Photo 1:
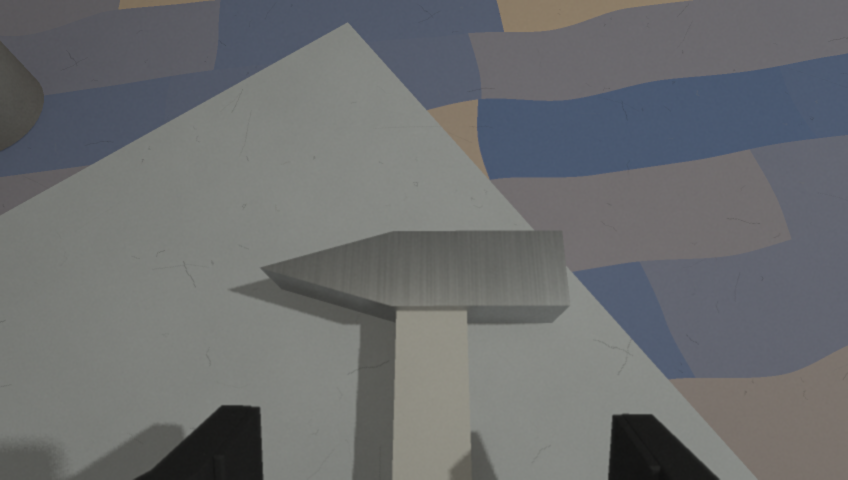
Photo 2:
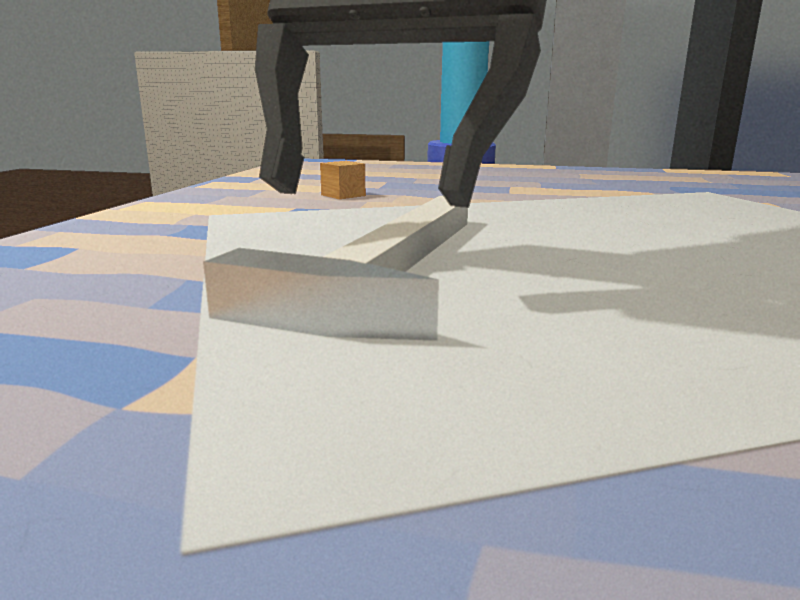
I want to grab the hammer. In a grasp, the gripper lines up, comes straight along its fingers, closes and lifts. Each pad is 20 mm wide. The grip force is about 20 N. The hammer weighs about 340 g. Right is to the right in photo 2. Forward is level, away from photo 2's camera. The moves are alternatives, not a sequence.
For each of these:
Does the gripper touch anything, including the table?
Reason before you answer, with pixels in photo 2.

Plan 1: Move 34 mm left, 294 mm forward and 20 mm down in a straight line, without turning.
Path of the gripper's tip: (360, 192) to (343, 161)
Height above the table: 43 mm to 23 mm
Nothing is in the way.
Answer: No

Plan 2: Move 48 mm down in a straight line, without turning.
Path of the gripper's tip: (360, 192) to (362, 295)
Height above the table: 43 mm to -5 mm
After 39 mm, a finger hits the table at (285, 270).
Answer: Yes

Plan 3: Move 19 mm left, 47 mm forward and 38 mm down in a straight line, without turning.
Path of the gripper's tip: (360, 192) to (331, 248)
Height above the table: 43 mm to 5 mm
After 49 mm, a finger hits the hammer at (401, 240).
Answer: Yes
